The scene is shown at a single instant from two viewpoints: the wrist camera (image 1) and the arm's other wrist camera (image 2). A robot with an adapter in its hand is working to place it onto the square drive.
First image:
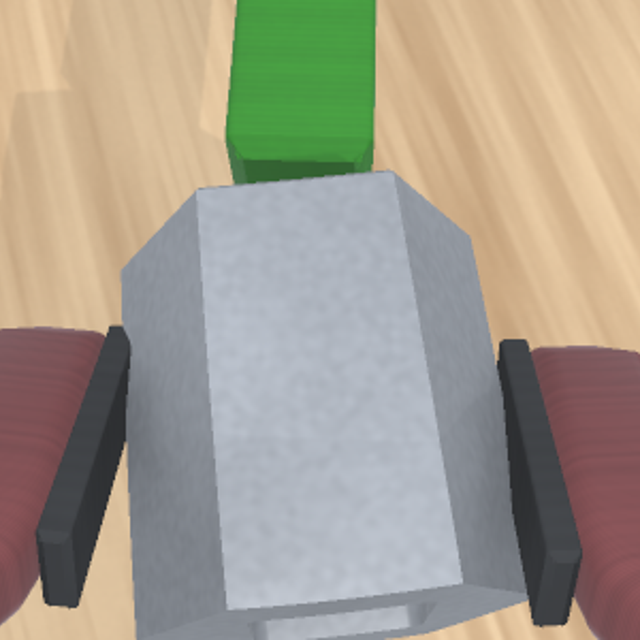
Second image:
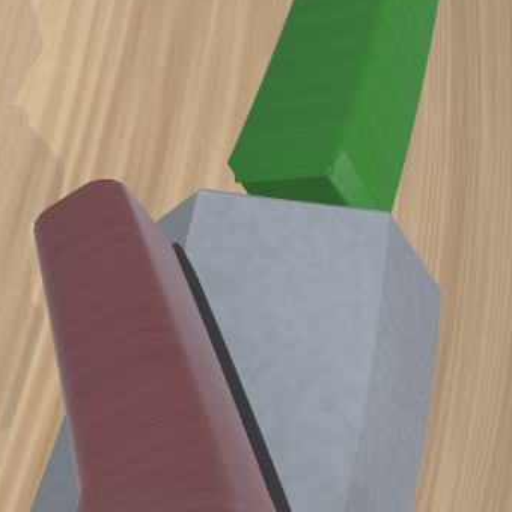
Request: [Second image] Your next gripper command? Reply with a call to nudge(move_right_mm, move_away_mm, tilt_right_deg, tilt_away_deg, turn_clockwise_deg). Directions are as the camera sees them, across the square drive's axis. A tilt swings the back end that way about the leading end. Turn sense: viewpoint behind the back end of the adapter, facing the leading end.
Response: nudge(0.0, 0.0, -11, -3, -1)
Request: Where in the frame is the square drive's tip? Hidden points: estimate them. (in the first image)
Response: (300, 182)
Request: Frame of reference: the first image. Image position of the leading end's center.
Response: (296, 251)
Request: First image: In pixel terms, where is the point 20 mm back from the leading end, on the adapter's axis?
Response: (332, 555)
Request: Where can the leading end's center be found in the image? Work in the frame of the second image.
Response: (281, 269)
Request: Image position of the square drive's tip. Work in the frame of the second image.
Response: (302, 210)
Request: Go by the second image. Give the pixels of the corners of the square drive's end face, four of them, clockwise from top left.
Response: (232, 179), (330, 171), (371, 241), (278, 244)
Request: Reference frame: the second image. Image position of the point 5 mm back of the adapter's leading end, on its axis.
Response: (267, 338)
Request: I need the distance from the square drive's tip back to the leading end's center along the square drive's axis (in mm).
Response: 4.9 mm
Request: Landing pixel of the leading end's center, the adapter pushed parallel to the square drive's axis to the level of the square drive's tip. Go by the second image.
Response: (303, 210)
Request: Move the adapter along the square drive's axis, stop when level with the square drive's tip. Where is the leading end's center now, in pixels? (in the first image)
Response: (299, 182)
